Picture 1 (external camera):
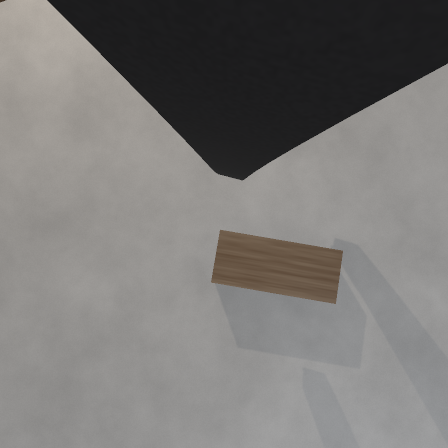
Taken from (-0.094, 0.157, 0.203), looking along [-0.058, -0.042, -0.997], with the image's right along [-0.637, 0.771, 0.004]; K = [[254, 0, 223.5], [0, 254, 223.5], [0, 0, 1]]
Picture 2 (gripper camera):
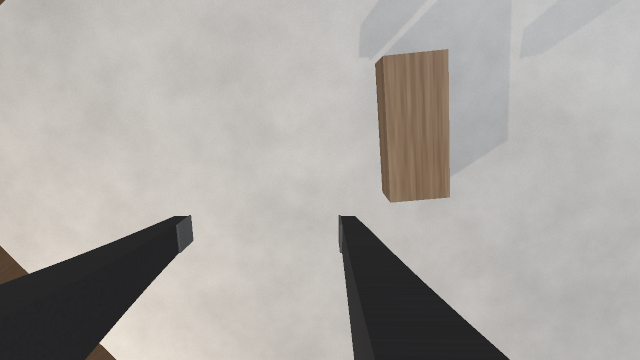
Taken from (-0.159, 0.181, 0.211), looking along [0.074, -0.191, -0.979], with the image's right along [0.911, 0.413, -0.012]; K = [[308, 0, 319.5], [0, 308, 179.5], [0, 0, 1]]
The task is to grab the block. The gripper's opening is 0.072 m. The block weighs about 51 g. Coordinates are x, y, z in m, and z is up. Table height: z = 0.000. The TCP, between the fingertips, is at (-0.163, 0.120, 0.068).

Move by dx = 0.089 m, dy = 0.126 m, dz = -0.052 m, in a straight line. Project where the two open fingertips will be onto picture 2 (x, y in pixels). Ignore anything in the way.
(438, 74) and (559, 73)

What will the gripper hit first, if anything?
The block

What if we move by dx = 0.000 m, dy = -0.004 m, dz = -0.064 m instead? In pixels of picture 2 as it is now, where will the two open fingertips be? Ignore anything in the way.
(228, 200) and (331, 199)

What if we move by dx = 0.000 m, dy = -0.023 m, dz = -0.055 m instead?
(215, 227) and (320, 227)
